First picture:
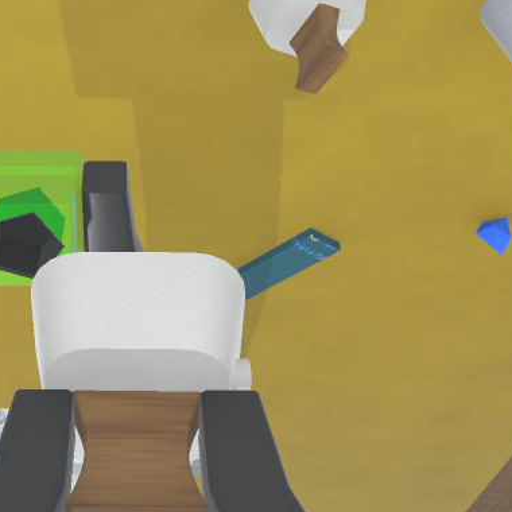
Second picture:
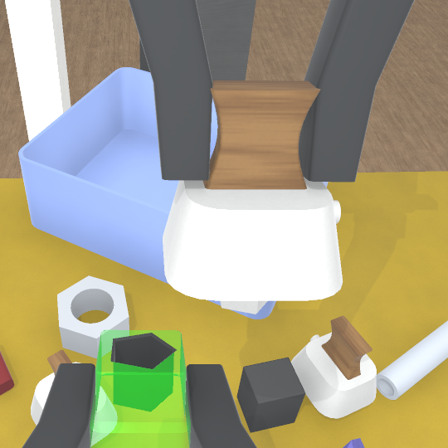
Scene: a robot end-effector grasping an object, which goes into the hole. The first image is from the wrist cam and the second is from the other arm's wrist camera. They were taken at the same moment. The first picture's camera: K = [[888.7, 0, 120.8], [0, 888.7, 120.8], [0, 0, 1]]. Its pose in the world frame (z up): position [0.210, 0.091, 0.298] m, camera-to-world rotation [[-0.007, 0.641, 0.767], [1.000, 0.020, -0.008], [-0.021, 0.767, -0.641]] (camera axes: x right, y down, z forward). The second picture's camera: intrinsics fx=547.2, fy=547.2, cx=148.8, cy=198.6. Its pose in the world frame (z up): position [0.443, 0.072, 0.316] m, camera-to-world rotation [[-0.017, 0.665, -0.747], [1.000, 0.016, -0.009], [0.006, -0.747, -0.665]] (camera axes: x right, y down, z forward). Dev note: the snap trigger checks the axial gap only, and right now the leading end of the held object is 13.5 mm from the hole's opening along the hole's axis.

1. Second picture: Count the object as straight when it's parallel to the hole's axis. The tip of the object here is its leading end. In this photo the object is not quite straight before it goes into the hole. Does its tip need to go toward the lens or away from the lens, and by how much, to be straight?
Toward the lens, 9°
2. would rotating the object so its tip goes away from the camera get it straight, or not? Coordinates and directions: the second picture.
no
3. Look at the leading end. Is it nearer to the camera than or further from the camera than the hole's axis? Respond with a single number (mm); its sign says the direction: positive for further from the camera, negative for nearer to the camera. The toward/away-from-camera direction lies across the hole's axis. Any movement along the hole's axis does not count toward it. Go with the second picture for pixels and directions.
3.2
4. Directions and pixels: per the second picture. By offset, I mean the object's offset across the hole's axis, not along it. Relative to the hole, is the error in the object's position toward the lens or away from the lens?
Away from the lens
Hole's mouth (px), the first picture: [22, 246]
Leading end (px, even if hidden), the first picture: [138, 280]
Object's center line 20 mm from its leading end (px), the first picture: [137, 360]
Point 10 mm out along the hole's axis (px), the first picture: [16, 273]
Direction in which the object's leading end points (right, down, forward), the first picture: [0.02, -0.55, 0.84]
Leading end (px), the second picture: [242, 298]
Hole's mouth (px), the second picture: [141, 349]
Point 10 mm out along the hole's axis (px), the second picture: [141, 312]
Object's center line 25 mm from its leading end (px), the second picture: [251, 203]
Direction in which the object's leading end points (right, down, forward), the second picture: [-0.01, 0.91, 0.42]
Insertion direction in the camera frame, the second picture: [-0.01, 0.96, 0.27]
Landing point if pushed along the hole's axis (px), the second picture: [239, 348]
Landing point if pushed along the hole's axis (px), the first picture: [138, 243]
